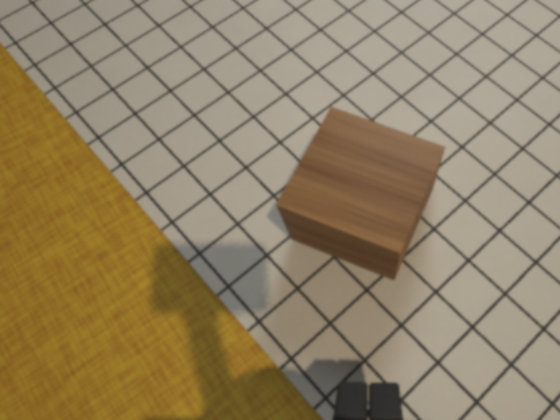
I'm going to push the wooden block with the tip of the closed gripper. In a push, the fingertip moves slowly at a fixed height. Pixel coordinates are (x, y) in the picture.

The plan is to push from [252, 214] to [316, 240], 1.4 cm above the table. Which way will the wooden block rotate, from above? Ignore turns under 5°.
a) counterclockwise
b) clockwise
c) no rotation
a
